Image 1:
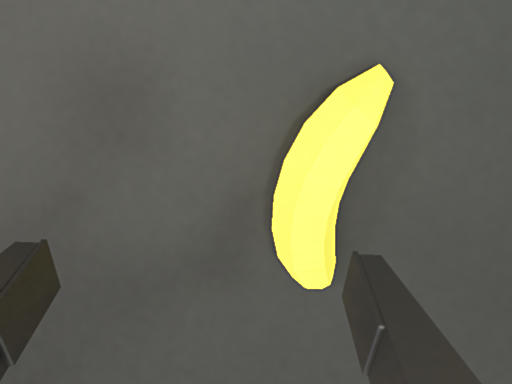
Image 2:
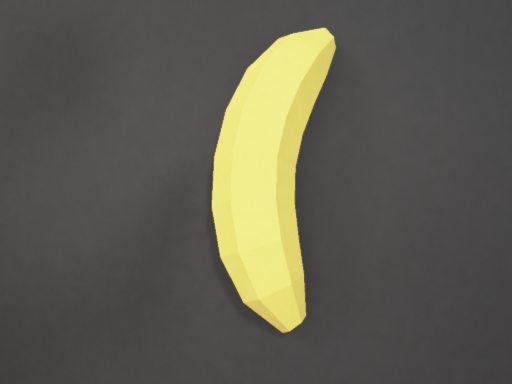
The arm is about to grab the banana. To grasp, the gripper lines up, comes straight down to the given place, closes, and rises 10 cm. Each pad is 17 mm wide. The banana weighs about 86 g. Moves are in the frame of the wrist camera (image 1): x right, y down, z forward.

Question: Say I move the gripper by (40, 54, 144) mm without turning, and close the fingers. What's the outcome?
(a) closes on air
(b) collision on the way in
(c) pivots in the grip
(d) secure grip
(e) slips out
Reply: a
